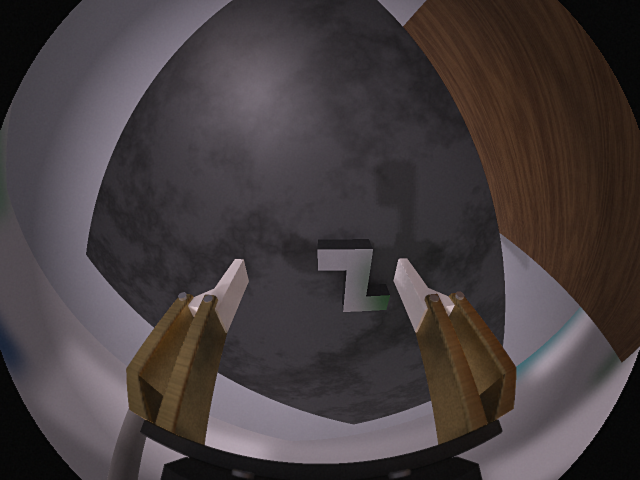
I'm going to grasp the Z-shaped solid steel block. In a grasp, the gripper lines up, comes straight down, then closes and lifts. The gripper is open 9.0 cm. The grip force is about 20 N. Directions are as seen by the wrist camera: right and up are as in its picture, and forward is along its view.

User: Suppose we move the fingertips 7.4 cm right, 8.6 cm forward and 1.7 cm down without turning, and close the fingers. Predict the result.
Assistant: A finger hits the Z-shaped solid steel block on the way in.

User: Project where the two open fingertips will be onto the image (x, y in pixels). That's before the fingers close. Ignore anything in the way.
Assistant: [349, 275] and [429, 272]

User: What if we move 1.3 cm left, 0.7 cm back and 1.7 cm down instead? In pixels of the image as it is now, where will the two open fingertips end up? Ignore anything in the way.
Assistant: [224, 300] and [378, 302]

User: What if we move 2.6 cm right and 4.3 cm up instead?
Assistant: [288, 198] and [432, 201]

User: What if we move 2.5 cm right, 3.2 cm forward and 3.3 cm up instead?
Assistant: [293, 220] and [411, 221]

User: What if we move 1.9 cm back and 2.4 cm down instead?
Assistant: [237, 319] and [405, 319]
